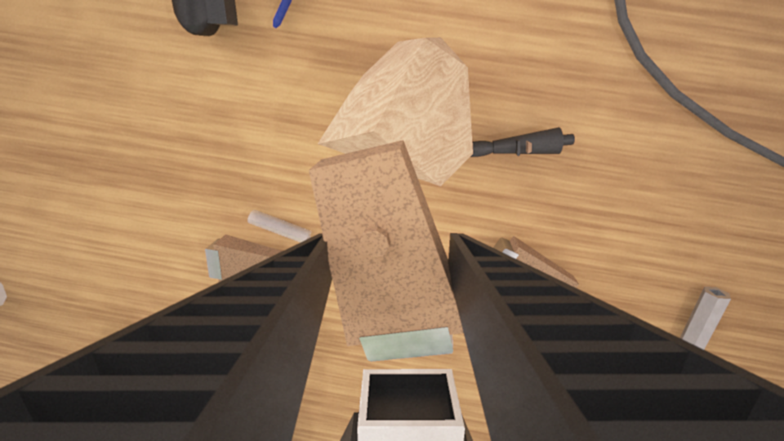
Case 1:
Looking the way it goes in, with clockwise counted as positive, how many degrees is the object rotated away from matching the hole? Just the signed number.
+7

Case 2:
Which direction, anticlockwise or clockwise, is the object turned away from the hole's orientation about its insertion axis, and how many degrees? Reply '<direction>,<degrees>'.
clockwise,7

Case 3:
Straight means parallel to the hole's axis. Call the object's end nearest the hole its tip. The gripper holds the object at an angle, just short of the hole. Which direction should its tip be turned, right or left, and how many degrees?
Left, 14 degrees

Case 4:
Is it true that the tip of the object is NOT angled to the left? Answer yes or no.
yes

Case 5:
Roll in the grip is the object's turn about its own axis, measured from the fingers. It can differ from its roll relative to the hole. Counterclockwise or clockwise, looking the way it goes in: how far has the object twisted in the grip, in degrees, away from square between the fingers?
clockwise, 7 degrees

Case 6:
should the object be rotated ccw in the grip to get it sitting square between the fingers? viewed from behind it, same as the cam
yes

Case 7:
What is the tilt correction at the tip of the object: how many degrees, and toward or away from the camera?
3° toward the camera

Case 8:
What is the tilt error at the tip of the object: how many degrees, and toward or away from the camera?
3° away from the camera

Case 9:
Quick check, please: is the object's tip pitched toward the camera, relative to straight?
No

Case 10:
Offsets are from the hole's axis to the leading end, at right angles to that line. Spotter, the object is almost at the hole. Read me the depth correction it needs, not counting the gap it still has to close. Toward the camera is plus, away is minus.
+0.8 mm
